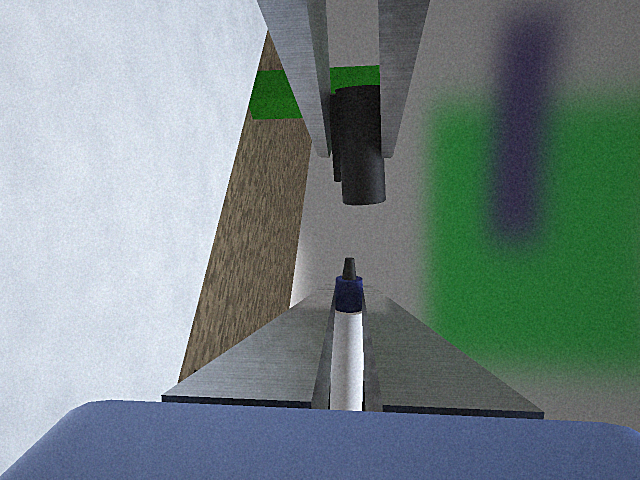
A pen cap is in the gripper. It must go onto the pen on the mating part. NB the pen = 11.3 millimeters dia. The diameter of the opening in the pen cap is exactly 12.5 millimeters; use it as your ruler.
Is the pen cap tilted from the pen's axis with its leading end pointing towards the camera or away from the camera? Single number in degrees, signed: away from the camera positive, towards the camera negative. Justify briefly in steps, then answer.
If it were straight, the pen cap would be seen about 85° from end-on
It's seen about 81° from end-on
Its rear end leans 85 - 81 = 4° towards the camera, so its leading end points away from the camera
So: 4

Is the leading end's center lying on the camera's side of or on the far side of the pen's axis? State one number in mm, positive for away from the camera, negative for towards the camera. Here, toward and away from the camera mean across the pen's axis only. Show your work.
Leading end at (364, 201), pen at (349, 258)
Gap along the axis ≈ 21.6 mm
Pushed straight on, it lands at (362, 260)
Its miss has a component of 1.4 px towards the camera
Scale that way ≈ 0.58 px/mm
Offset = 1.4 / 0.58 = 2.4 mm
So: -2.4

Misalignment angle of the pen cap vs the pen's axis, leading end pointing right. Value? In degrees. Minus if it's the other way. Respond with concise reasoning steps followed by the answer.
Leading end at (364, 201)
30 mm back along its center line: (359, 115)
If it were straight, that would be at (366, 115)
The difference has a component of 7.4 px left
At about 2.91 px/mm, that's 7.4 / 2.91 = 2.5 mm
Its rear end leans asin(2.5 / 30) = 5° that way, so its leading end points right
So: 5

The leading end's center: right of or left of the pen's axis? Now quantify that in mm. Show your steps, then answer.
Leading end at (364, 201), pen at (349, 258)
Gap along the axis ≈ 21.6 mm
Pushed straight on, it lands at (362, 260)
Its miss has a component of 12.9 px right
Scale that way ≈ 2.7 px/mm
Offset = 12.9 / 2.7 = 4.8 mm
So: right, 4.8 mm
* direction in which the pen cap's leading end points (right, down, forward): [0.08, 0.97, 0.24]
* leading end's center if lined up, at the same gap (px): (351, 200)
